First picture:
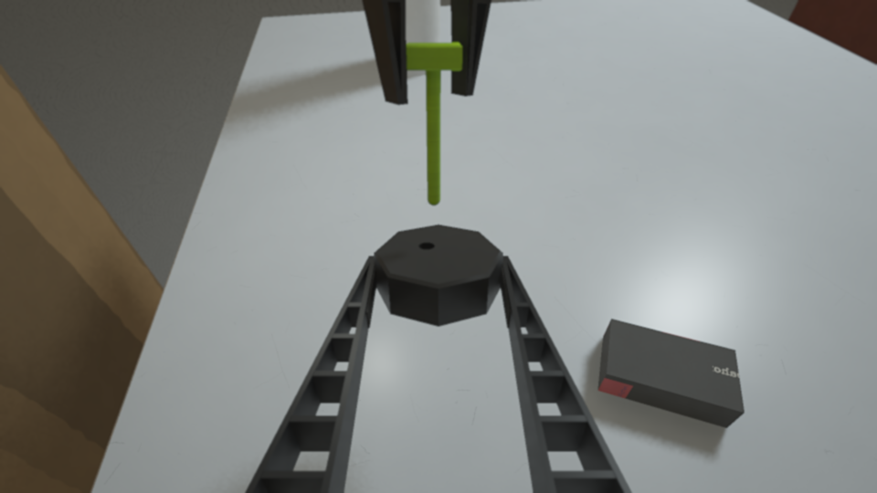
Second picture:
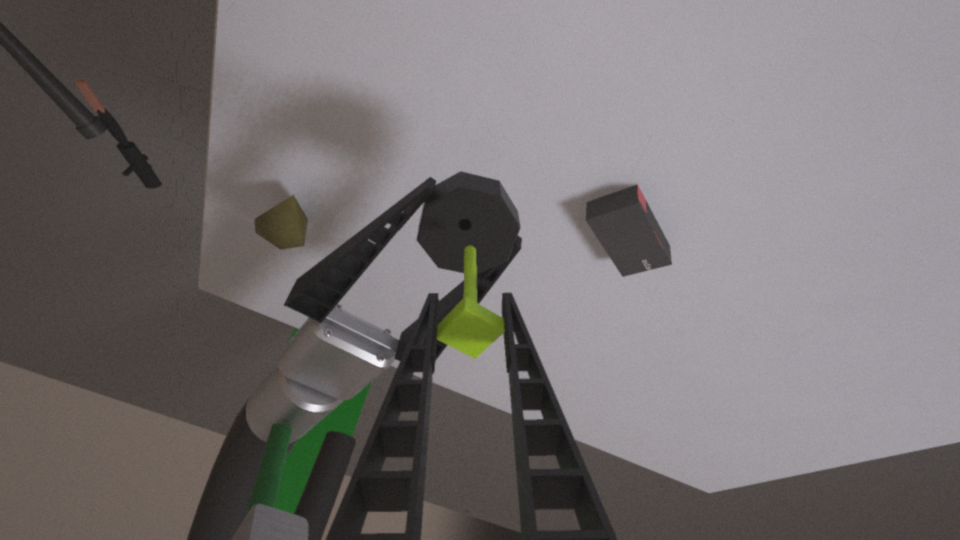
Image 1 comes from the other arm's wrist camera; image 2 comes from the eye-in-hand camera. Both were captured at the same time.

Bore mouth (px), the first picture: (426, 245)
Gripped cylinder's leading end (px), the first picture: (433, 205)
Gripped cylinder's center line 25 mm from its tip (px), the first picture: (433, 133)
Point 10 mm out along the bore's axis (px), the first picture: (426, 221)
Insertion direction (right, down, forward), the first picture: [0.00, 0.88, 0.47]
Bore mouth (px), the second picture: (464, 224)
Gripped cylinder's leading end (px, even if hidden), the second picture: (470, 248)
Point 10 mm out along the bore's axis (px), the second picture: (464, 237)
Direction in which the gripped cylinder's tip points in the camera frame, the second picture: [-0.02, -0.59, 0.81]
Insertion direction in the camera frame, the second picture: [-0.02, -0.59, 0.81]
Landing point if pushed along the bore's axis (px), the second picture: (470, 227)
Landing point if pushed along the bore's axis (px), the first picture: (434, 245)
